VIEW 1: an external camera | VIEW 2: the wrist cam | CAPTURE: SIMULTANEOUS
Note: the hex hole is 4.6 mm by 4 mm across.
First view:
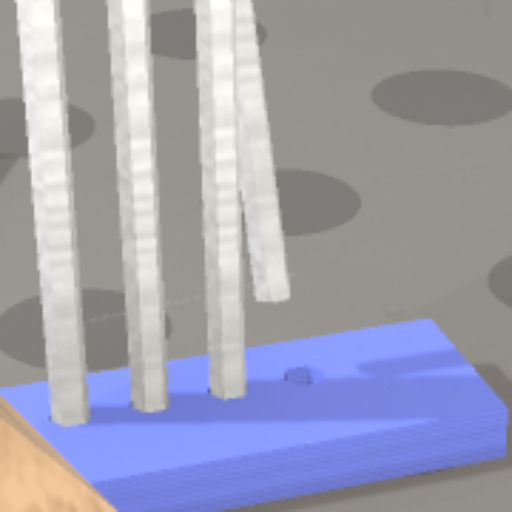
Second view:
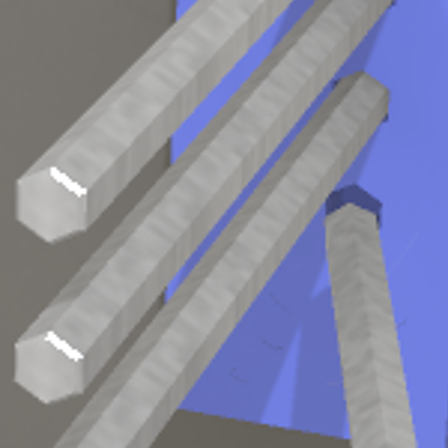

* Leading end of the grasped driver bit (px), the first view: (273, 300)
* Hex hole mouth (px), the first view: (303, 376)
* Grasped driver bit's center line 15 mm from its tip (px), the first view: (254, 153)
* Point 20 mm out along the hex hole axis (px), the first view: (302, 200)
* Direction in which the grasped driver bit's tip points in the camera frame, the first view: [0.10, 0.93, 0.36]
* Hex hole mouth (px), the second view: (352, 213)
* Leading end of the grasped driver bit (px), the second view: (350, 228)
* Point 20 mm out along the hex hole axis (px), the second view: (274, 328)
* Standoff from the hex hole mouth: 8.4 mm
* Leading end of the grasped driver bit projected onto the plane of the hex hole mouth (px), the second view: (380, 183)
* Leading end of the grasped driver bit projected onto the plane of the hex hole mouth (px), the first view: (275, 372)
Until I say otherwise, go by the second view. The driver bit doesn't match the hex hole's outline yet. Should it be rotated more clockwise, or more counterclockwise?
It should be rotated more clockwise.
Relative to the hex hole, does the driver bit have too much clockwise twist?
No.
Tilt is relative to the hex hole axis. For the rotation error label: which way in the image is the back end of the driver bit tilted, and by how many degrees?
Right, 18°
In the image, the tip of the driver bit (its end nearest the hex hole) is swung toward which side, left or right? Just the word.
left
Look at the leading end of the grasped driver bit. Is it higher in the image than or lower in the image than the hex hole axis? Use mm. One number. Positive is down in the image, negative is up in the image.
-2.5
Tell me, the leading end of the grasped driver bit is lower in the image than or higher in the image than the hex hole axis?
Higher
